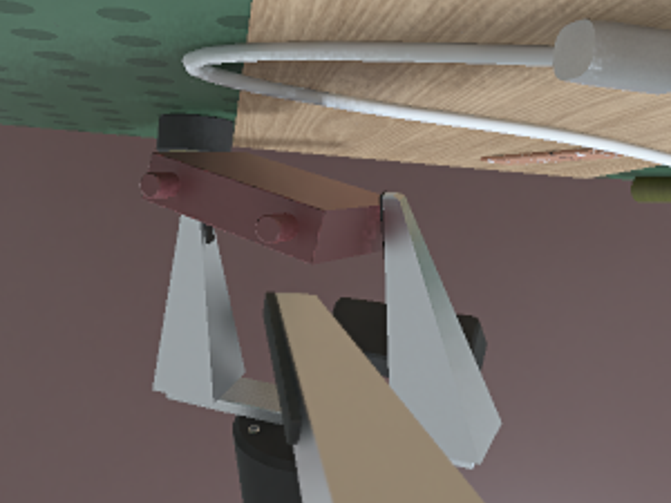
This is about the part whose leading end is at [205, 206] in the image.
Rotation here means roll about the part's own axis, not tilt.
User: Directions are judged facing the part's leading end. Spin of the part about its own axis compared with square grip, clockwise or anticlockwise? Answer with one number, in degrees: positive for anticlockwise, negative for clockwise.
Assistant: -14
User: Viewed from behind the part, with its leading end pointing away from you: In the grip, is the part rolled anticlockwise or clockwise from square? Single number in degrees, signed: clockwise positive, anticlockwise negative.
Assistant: -14
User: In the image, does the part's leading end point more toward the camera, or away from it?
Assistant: toward
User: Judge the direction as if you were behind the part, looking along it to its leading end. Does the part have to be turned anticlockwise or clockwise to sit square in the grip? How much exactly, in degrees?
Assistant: clockwise, 14 degrees
